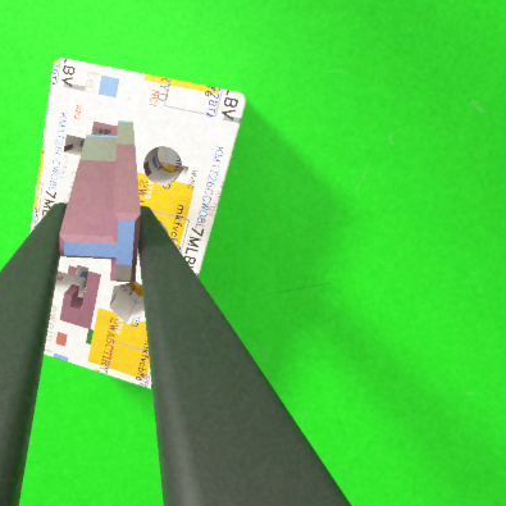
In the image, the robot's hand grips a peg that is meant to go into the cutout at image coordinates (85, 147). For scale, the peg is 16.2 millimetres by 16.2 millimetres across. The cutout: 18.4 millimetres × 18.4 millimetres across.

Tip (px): (109, 142)
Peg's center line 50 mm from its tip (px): (103, 197)
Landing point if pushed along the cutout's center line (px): (123, 136)
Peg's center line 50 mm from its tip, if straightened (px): (58, 161)

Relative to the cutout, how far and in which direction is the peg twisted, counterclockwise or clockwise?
It's twisted 7° counterclockwise.

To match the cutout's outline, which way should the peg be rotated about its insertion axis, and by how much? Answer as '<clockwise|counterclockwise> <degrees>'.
clockwise 7

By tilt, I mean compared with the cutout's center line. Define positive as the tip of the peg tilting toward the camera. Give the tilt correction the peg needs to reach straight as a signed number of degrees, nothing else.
9

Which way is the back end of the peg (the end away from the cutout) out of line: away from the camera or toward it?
Toward it

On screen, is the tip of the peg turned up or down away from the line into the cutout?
up

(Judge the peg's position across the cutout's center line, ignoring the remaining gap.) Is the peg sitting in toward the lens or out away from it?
in

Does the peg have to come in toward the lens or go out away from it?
out
